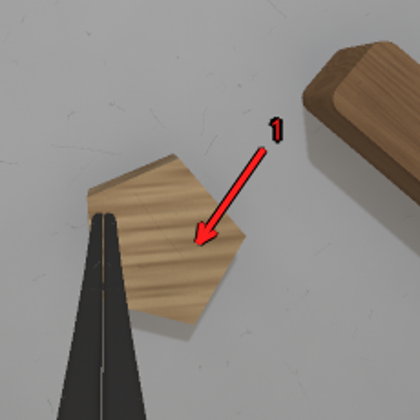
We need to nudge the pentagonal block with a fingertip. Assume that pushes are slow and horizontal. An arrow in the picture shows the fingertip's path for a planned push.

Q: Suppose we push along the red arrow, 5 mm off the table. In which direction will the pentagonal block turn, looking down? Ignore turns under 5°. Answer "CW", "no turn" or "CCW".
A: CW
